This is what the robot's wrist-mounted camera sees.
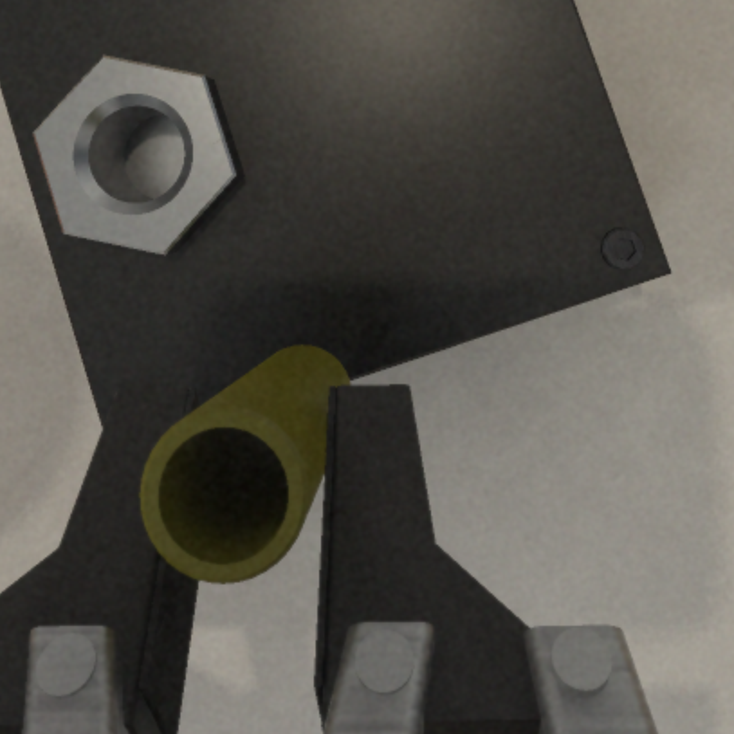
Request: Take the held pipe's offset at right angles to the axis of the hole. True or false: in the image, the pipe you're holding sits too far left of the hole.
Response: False

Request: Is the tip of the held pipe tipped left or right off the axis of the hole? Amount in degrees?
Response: Left, 1°

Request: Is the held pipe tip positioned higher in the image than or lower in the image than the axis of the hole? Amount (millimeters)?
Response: Lower, 32.0 mm

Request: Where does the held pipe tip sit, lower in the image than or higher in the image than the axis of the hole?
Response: Lower

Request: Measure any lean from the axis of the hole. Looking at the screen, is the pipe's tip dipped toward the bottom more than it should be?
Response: Yes

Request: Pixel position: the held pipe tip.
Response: [302, 396]

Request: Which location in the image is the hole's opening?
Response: [133, 153]

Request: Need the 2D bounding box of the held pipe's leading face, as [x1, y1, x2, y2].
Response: [252, 345, 352, 448]

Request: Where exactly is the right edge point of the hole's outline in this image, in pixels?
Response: [181, 153]

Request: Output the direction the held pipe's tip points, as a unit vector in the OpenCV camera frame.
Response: [0.03, 0.16, 0.99]

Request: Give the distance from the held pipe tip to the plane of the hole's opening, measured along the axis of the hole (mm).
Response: 1.5 mm

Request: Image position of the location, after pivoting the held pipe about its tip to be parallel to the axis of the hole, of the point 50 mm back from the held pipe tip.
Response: [230, 520]
